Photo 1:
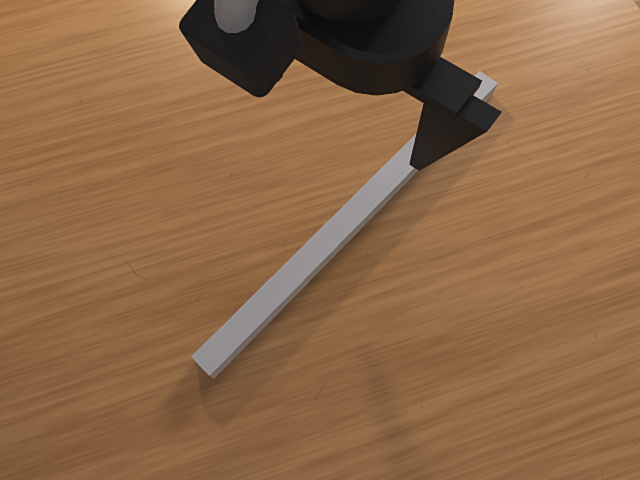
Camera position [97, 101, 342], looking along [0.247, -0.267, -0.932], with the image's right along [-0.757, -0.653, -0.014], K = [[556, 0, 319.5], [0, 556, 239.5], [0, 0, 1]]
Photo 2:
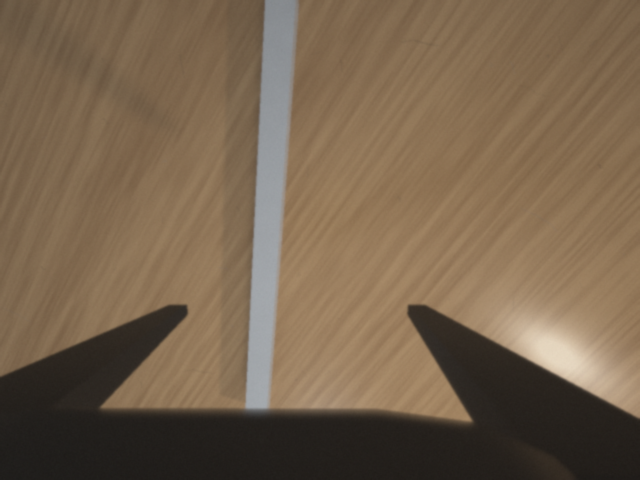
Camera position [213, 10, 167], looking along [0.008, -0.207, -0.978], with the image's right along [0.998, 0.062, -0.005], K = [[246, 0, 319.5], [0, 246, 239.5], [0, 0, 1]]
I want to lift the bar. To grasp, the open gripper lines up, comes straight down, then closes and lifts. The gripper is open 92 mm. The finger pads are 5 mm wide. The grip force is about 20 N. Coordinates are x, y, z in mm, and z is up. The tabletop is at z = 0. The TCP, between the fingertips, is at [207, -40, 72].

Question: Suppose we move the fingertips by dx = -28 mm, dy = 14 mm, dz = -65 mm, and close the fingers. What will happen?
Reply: It's held firmly, and lifts cleanly.
